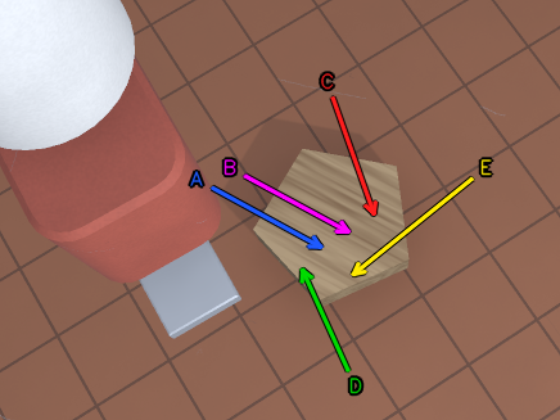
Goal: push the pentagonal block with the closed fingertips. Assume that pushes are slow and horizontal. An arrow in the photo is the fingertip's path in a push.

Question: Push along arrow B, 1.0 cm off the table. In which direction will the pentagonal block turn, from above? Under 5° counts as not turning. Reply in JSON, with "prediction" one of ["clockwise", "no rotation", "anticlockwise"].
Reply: {"prediction": "no rotation"}
